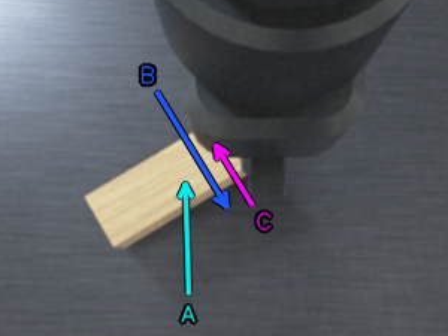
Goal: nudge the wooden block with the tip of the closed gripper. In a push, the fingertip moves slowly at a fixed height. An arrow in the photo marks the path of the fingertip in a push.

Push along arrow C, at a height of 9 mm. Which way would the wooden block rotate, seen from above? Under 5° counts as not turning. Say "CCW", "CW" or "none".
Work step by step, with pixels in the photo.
The push goes from [252, 204] to [215, 145].
In the photo, it goes mostly up.
The center of mass is at [172, 183].
The push's line passes right of the center of mass.
Pushing up, right of the center of mass, turns it counterclockwise.
Answer: CCW
